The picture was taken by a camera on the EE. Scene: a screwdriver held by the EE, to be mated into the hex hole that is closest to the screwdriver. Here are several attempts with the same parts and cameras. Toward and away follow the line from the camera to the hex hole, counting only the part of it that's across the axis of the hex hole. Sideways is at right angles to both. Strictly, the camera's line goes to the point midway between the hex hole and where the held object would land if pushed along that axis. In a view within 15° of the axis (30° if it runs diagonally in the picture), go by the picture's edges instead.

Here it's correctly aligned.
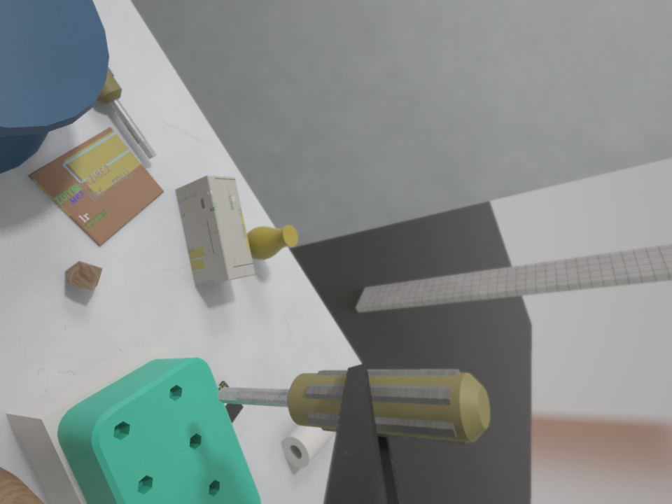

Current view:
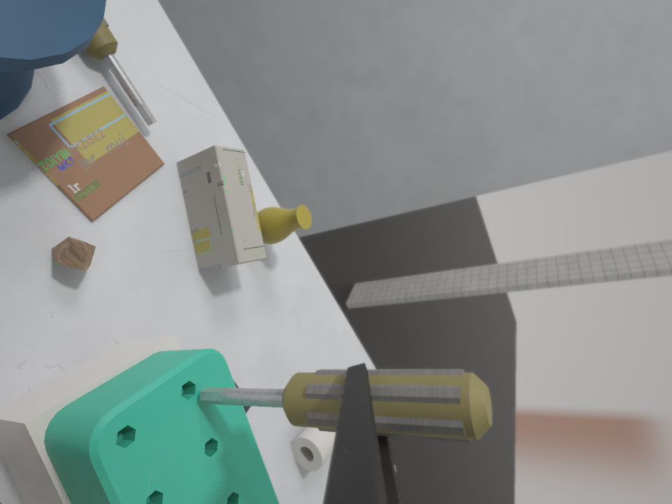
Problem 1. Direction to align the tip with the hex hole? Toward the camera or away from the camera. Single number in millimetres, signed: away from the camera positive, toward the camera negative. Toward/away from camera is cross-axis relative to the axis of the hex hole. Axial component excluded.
-5.2
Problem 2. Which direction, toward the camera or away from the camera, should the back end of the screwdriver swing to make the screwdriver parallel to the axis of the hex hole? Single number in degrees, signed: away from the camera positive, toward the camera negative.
-6
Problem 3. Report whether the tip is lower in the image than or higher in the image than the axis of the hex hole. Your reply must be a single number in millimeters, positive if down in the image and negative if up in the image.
+1.4
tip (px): (204, 395)
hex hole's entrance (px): (188, 390)

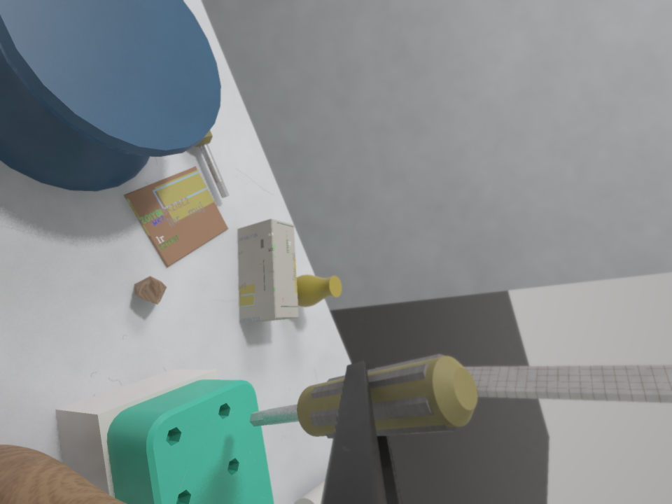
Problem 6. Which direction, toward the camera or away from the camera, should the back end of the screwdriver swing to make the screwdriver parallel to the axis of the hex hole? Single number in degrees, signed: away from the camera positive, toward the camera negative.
+15
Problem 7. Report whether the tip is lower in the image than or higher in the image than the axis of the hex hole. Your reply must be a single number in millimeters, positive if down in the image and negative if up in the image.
+1.9
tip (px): (255, 419)
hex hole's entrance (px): (224, 411)

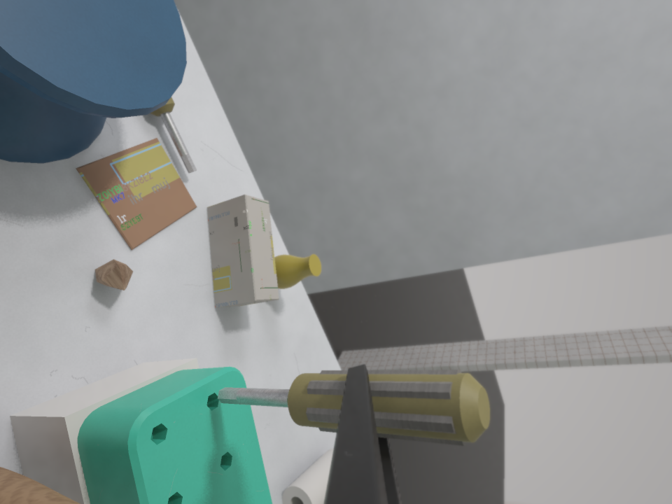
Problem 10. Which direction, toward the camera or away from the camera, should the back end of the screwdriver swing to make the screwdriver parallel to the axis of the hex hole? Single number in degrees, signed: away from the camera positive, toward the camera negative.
+5
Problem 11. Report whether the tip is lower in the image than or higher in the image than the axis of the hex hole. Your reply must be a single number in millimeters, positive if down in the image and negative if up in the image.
-2.1
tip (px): (222, 395)
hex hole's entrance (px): (213, 401)

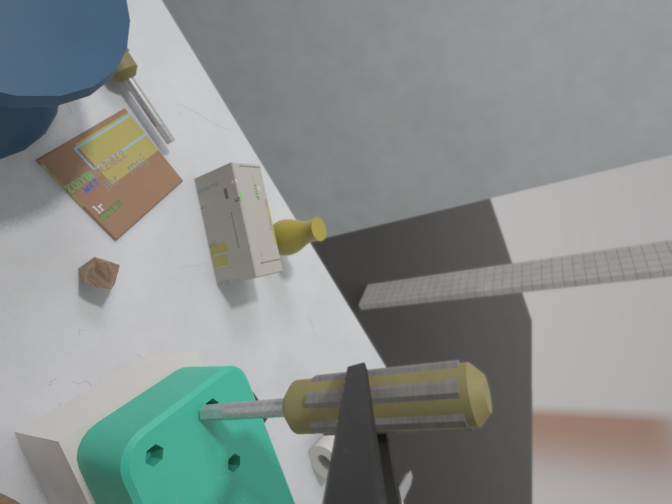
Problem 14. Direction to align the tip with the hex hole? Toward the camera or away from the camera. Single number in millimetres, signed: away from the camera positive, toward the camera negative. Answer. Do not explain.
+3.1
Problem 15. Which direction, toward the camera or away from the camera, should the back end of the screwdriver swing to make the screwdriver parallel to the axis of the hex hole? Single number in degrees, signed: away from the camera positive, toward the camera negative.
-7
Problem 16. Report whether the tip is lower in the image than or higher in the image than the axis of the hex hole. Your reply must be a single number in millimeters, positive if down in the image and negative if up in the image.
+1.8
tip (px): (204, 413)
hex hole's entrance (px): (212, 407)

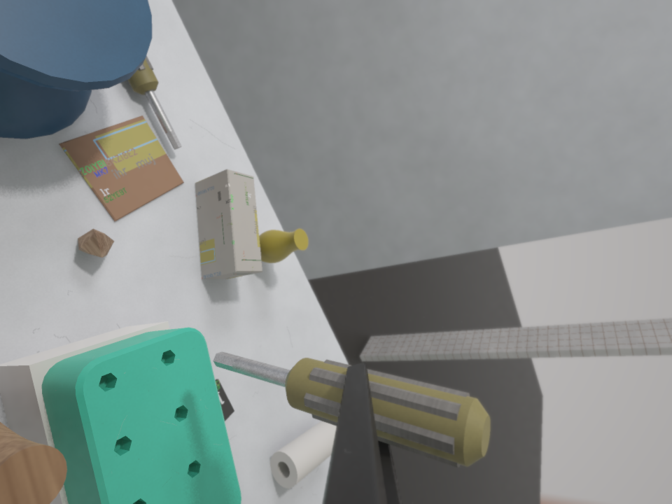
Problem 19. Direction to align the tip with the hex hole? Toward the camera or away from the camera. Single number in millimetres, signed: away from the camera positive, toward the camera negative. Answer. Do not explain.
-3.5
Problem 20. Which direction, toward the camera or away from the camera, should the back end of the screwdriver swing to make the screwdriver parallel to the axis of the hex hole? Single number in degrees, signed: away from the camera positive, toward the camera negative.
-3
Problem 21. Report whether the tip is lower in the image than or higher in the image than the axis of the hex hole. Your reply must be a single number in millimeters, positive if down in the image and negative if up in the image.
+0.9
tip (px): (218, 358)
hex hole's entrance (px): (168, 357)

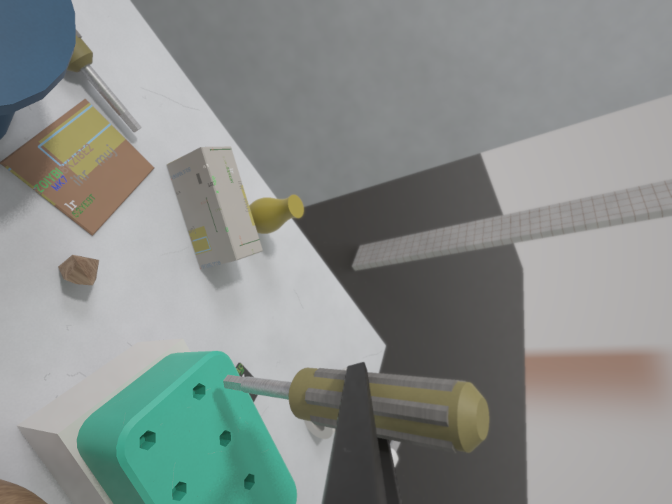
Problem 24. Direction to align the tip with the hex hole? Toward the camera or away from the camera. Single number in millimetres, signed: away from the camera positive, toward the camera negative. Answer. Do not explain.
-4.0
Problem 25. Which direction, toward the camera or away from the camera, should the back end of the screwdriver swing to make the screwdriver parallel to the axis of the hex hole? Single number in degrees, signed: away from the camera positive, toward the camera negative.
+2
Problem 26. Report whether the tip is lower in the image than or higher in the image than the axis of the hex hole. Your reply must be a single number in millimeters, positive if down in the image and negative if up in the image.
-3.6
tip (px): (228, 381)
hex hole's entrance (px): (199, 391)
